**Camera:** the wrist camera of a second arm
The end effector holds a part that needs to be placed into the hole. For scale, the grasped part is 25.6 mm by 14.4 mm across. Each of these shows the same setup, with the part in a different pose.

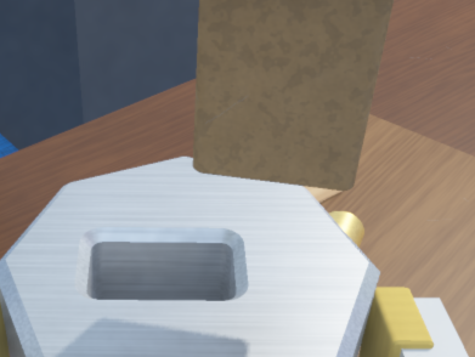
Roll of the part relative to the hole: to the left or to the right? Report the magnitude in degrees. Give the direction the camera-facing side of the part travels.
11° left
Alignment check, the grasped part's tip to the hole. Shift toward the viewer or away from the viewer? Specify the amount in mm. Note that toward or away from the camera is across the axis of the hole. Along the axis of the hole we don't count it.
2 mm toward
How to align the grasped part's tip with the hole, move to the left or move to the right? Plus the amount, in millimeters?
18 mm left
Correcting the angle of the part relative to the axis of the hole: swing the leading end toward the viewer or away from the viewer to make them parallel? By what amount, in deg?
0°
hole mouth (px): x=161, y=262

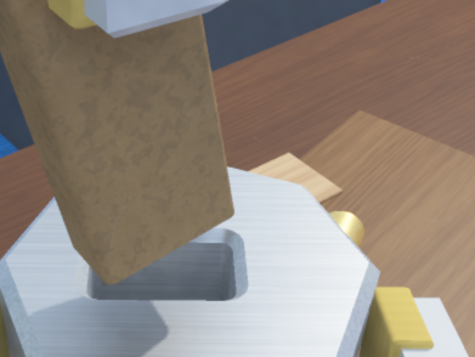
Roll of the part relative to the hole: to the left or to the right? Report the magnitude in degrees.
32° right
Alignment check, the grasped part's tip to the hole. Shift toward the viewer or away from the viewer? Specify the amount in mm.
4 mm away
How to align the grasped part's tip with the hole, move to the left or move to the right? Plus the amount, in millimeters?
1 mm right
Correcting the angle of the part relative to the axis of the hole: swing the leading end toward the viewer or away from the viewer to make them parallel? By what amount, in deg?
2° toward
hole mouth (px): x=161, y=262

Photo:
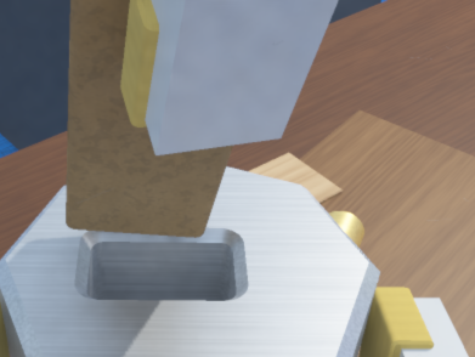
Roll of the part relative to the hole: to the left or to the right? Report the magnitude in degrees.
1° right
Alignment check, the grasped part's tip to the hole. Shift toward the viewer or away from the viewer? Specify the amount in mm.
10 mm toward
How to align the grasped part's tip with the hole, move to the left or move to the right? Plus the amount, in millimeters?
5 mm right
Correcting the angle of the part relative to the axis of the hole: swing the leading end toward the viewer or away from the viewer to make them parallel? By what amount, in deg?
20° toward
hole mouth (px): x=161, y=262

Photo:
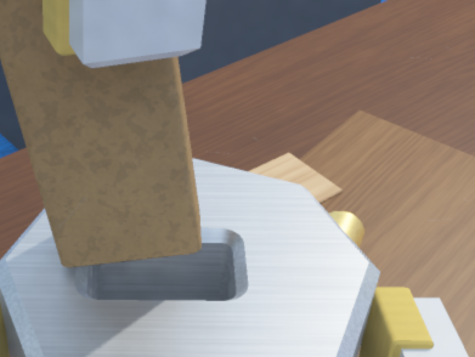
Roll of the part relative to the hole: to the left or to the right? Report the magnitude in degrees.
0°
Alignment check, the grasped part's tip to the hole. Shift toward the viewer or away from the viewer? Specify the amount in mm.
4 mm toward
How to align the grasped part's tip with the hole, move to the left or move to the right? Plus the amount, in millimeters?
5 mm right
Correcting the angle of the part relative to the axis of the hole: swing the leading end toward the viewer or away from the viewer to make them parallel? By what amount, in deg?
4° away
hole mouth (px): x=161, y=262

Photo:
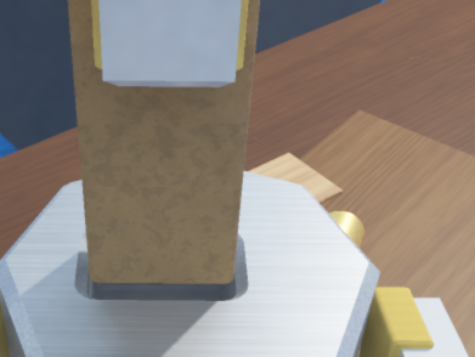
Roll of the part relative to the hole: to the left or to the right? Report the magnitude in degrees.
0°
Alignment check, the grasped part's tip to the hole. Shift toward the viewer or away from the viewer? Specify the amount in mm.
0 mm
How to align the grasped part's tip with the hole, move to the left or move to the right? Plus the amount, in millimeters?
0 mm
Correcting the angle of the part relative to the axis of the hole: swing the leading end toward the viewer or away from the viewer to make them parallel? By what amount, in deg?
0°
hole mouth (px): x=161, y=262

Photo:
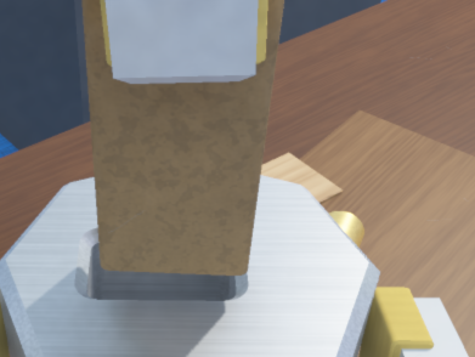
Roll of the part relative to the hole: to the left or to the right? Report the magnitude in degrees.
2° left
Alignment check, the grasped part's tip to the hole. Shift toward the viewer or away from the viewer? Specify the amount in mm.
1 mm away
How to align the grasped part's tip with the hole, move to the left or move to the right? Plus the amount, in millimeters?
2 mm left
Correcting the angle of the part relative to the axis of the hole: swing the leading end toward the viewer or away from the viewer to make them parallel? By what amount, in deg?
4° toward
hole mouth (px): x=161, y=262
